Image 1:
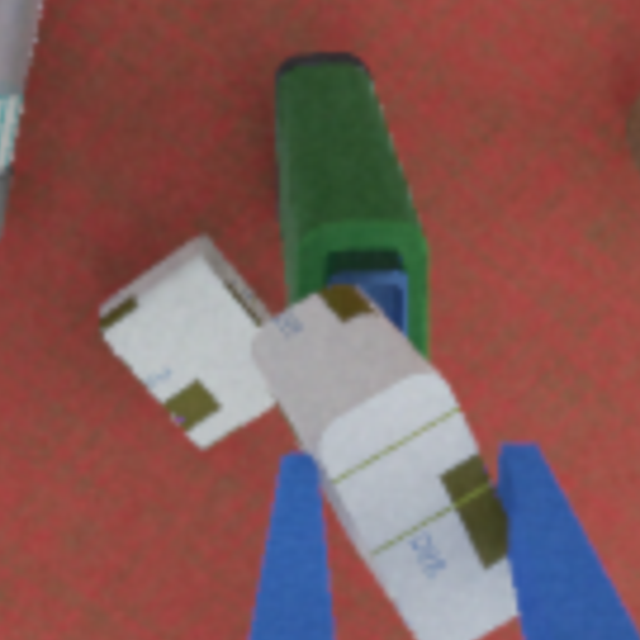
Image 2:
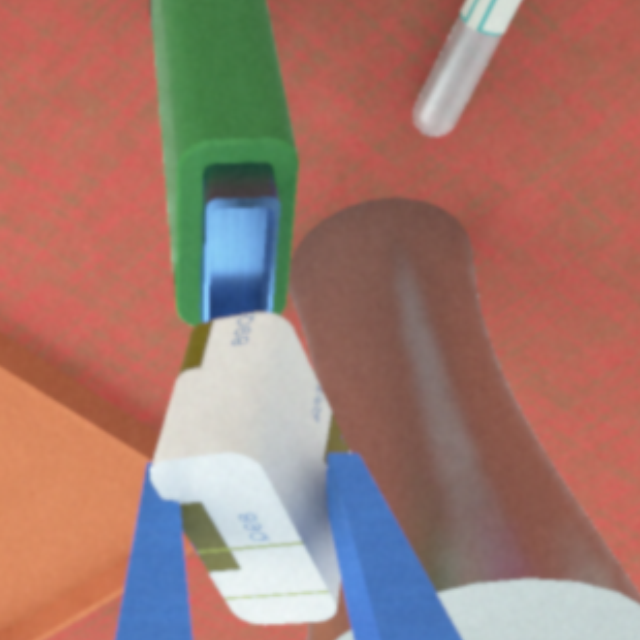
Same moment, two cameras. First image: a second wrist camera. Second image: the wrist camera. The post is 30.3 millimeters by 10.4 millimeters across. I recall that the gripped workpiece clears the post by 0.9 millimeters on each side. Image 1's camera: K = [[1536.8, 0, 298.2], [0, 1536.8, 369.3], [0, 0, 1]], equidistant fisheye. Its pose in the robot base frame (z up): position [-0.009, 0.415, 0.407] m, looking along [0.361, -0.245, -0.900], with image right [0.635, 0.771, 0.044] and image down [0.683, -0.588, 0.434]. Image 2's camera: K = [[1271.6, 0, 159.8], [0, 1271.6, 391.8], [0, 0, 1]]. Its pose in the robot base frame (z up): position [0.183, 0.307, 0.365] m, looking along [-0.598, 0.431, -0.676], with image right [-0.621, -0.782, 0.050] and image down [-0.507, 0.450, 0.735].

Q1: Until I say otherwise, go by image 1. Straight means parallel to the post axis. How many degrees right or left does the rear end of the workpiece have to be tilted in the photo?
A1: 15° left.
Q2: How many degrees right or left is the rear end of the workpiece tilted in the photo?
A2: 15° right.
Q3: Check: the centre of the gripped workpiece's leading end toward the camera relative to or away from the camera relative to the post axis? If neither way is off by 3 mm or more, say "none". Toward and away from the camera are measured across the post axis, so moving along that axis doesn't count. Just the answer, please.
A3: toward
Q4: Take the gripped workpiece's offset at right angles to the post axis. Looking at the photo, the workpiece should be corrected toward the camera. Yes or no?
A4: No
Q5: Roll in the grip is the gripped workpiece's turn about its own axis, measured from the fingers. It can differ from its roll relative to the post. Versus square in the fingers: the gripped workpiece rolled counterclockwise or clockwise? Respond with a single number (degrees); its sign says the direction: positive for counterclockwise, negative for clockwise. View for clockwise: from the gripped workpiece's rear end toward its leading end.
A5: 23
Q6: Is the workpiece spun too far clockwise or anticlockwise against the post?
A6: anticlockwise
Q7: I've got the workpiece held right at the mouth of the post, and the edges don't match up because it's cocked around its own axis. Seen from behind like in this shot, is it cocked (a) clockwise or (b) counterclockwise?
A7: b
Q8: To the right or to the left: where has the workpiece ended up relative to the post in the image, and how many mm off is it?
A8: To the left, 3 mm
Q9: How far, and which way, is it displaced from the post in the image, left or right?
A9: 3 mm left
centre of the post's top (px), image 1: (369, 378)
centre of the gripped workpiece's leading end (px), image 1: (355, 418)
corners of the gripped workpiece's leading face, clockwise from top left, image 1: (239, 336), (352, 271), (459, 491), (357, 552)
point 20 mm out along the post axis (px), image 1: (383, 451)
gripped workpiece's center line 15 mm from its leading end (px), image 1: (400, 477)
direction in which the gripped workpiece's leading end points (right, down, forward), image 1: [-0.30, -0.41, 0.86]
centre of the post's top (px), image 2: (239, 278)
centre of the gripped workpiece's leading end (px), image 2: (276, 404)
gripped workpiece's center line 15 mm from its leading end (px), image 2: (259, 485)
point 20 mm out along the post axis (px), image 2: (253, 375)
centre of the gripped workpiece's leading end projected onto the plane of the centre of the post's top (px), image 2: (260, 302)
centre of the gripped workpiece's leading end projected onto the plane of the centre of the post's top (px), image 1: (342, 344)
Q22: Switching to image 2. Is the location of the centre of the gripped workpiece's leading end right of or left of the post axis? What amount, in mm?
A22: right, 3 mm
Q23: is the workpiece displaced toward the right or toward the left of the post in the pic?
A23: toward the right
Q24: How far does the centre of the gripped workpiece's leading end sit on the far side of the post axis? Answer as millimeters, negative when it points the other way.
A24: 6
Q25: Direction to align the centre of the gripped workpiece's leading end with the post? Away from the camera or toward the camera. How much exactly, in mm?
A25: toward, 6 mm
